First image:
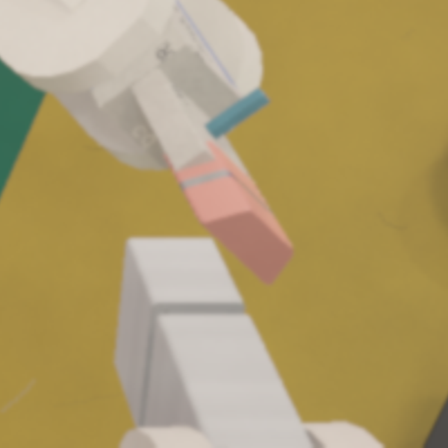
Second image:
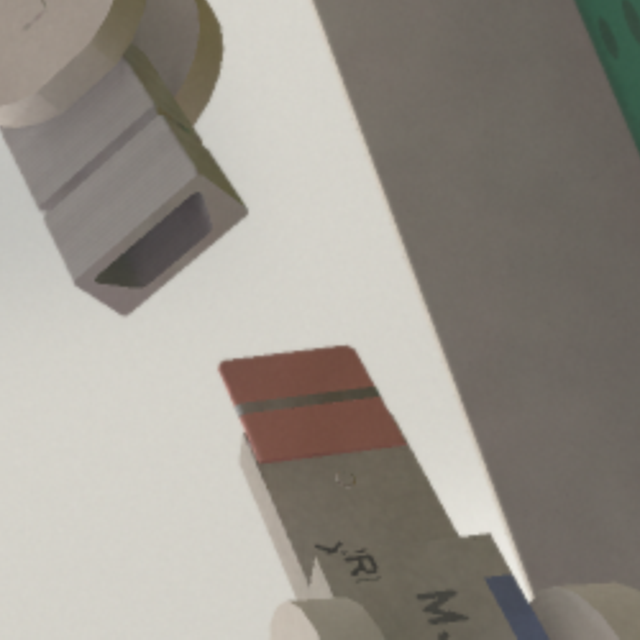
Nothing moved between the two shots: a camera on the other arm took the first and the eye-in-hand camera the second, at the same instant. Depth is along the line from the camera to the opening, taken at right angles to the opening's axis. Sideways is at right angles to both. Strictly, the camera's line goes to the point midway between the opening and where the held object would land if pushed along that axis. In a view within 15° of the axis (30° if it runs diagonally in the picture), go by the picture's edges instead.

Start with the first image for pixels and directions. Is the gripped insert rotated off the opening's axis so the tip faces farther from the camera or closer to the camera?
farther
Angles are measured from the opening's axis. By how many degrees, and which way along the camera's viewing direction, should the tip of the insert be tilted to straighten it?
5.0° toward the camera
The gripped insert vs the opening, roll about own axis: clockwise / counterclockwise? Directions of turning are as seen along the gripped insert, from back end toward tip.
clockwise
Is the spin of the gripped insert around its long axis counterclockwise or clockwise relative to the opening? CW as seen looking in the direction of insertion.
clockwise
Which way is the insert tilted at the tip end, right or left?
Right
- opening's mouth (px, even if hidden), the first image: [162, 304]
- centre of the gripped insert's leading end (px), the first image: [254, 243]
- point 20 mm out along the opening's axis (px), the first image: [108, 168]
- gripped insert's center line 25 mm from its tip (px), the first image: [162, 85]
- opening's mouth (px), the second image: [161, 247]
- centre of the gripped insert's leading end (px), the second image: [282, 370]
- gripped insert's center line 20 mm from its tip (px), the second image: [386, 586]
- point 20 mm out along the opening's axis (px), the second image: [269, 436]
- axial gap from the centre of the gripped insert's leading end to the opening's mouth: 0.85 cm
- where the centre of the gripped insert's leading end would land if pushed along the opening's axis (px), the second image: [237, 297]
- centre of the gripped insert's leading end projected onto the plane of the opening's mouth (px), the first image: [287, 306]
